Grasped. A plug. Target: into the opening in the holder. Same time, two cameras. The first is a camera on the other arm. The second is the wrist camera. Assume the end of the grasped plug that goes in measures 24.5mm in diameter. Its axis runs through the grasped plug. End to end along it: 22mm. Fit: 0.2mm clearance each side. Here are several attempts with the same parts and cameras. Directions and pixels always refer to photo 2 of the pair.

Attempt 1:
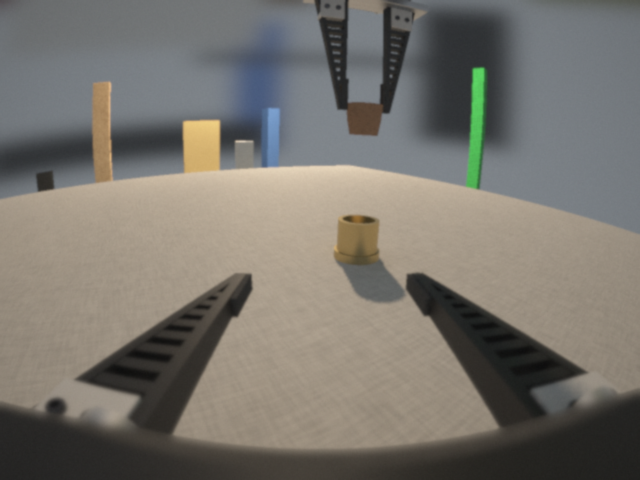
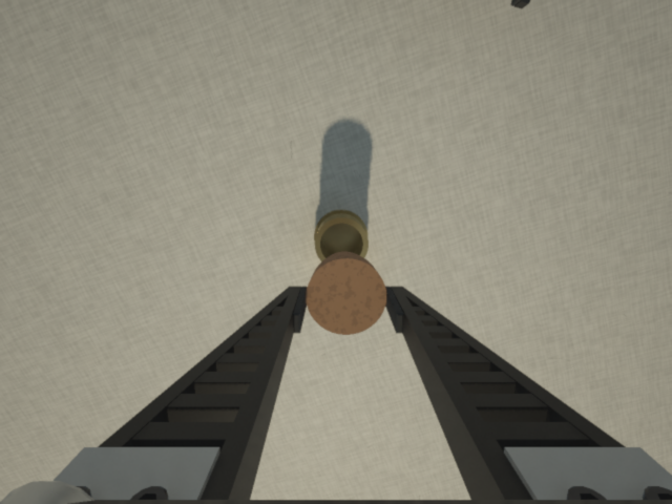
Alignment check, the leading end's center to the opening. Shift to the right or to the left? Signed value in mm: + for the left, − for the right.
0.0
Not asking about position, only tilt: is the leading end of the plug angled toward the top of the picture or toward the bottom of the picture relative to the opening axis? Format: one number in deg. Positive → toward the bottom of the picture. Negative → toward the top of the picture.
0
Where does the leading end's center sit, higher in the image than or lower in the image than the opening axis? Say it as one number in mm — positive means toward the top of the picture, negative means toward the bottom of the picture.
0.0
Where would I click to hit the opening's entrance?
[341, 244]
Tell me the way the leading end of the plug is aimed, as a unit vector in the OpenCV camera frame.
[0.00, -0.22, 0.97]
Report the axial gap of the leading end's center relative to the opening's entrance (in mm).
62.3 mm

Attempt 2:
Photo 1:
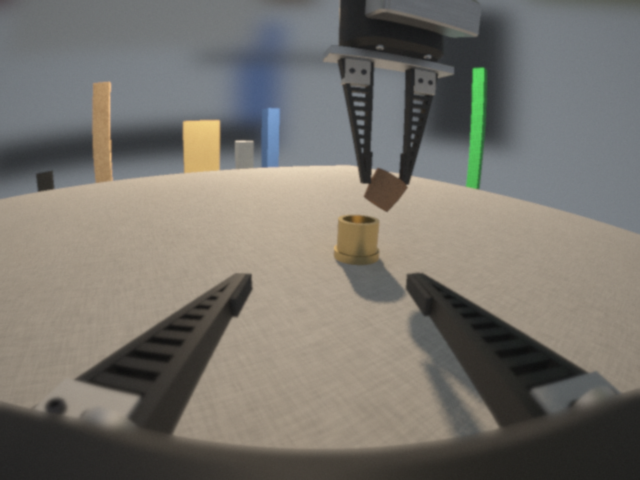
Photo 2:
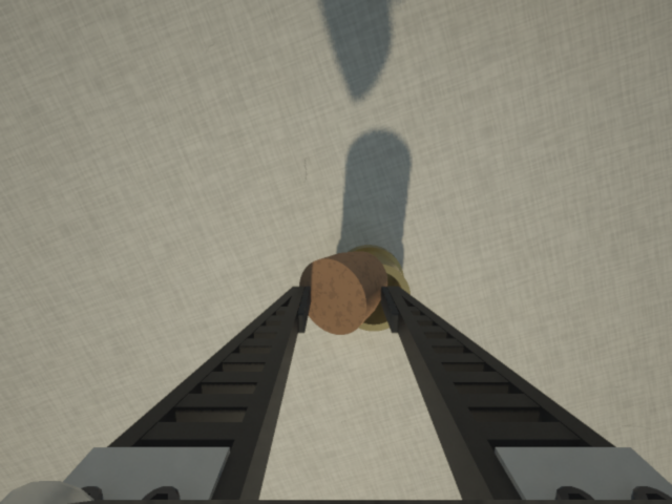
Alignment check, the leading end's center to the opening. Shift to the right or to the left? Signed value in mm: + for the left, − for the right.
-2.0
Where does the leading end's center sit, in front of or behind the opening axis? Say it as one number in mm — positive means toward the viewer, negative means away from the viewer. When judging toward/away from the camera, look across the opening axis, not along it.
15.4
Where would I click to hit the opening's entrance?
[374, 298]
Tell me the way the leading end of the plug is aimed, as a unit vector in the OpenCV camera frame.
[0.54, -0.23, 0.81]
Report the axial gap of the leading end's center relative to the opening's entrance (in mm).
14.3 mm

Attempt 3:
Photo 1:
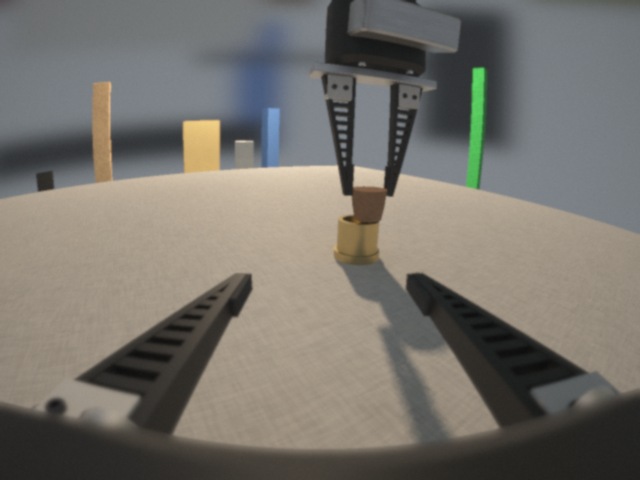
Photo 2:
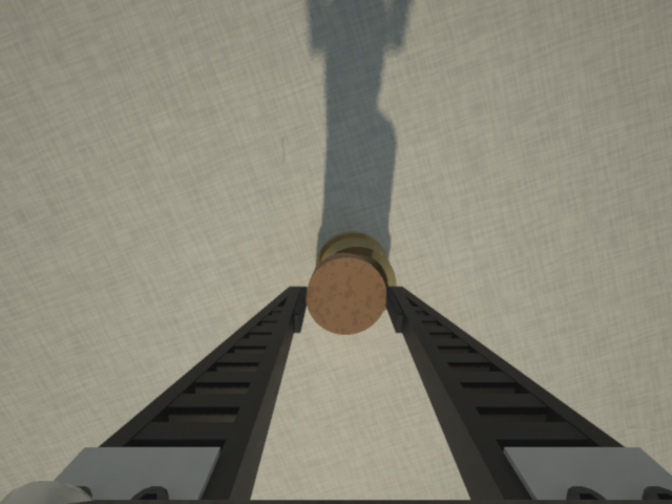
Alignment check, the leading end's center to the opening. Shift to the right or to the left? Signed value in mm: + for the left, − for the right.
-4.9
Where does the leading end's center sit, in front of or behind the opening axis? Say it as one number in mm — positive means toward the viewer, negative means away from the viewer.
4.5
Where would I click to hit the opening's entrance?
[356, 285]
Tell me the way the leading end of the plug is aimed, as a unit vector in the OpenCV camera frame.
[-0.04, -0.19, 0.98]
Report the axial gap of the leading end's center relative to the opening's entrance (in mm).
1.3 mm

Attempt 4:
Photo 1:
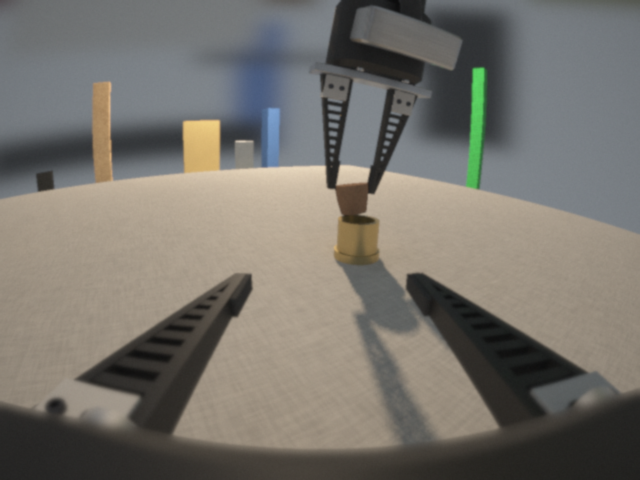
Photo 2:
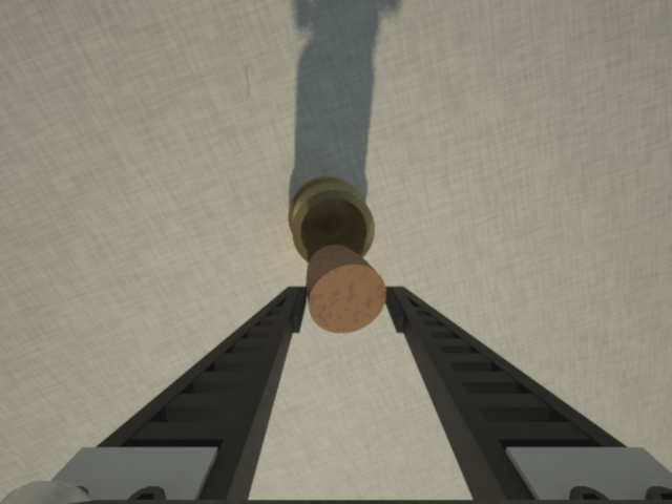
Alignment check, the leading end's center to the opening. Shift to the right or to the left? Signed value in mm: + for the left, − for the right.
-4.9
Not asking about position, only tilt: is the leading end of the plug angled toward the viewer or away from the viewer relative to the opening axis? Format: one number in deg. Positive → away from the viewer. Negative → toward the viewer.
-8
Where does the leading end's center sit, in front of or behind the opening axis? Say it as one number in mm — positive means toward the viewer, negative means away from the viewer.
-13.4
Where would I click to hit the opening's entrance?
[334, 231]
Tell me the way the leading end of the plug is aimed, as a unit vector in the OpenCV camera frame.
[-0.23, -0.41, 0.88]
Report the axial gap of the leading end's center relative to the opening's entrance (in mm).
1.8 mm

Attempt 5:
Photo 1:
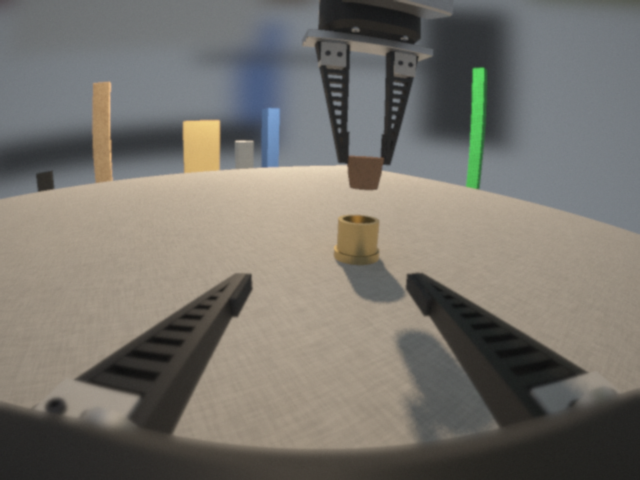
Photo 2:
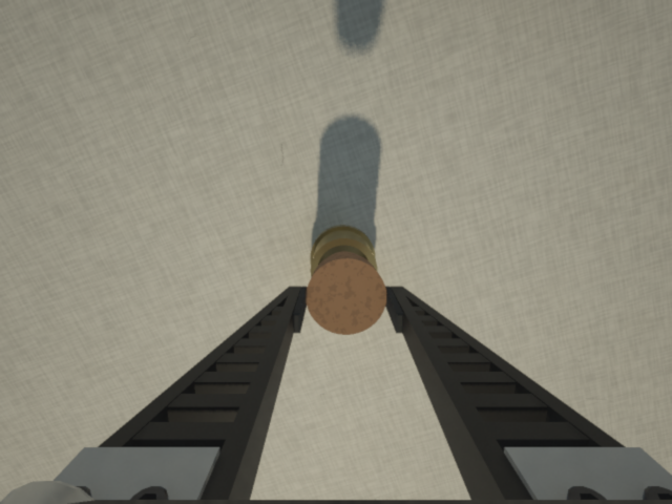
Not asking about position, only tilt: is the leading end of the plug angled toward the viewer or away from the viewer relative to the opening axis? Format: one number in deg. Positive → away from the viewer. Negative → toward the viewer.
0
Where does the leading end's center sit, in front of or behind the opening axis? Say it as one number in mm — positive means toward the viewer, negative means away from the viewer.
4.9
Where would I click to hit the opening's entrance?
[343, 271]
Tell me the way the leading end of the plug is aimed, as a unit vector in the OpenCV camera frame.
[0.00, -0.22, 0.97]
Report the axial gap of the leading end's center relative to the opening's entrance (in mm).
24.4 mm

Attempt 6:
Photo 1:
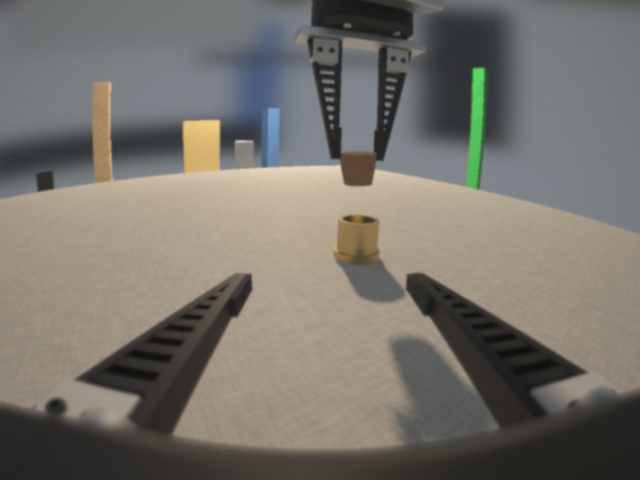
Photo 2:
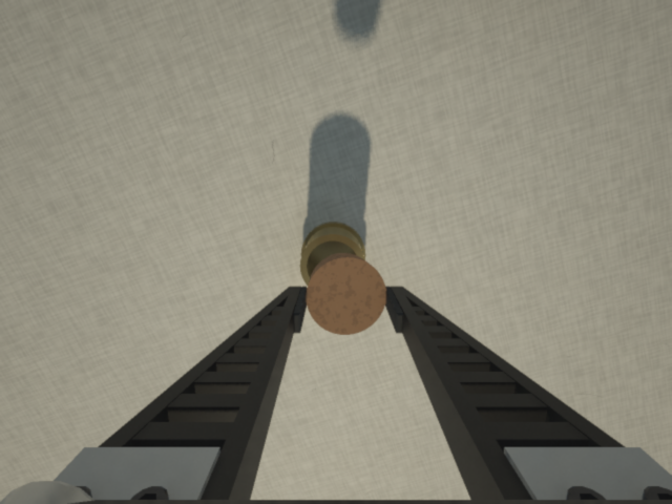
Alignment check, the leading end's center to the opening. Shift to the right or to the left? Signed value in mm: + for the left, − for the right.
3.2
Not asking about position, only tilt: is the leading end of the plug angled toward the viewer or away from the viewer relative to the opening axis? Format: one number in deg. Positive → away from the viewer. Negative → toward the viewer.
2
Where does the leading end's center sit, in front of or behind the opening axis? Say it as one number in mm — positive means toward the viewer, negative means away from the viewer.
2.8
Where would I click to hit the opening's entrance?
[332, 266]
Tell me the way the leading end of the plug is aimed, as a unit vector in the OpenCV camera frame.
[-0.07, -0.18, 0.98]
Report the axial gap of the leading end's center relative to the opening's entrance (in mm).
27.1 mm
